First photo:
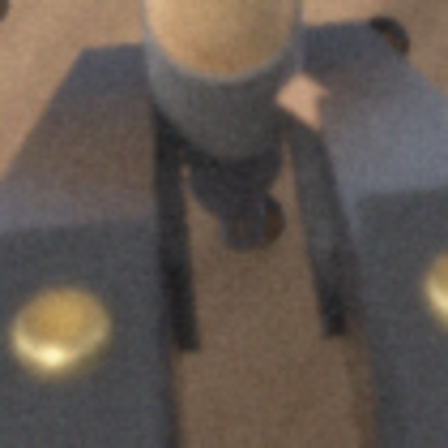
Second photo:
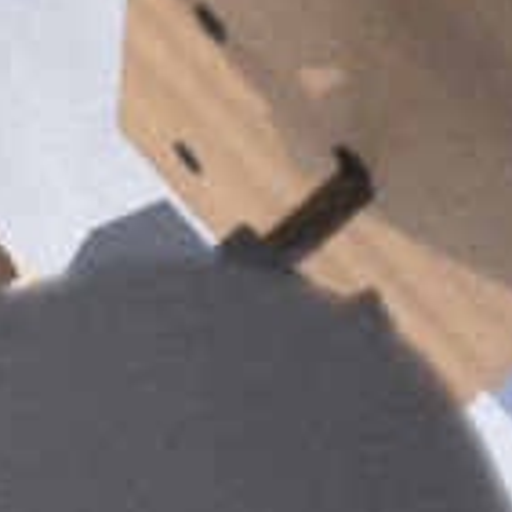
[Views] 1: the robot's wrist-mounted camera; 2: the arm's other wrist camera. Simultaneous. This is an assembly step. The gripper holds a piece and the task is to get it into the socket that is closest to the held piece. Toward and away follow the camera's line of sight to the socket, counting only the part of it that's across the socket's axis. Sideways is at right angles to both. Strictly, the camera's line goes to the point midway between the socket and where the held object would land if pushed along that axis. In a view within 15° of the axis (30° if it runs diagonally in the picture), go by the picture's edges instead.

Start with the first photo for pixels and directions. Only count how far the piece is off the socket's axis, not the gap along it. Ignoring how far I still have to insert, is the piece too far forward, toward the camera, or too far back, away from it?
It's too far forward.
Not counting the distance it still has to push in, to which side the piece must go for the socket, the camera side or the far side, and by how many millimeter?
To the far side, 0.7 mm.
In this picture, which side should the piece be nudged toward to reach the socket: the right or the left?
It should be nudged toward the right.
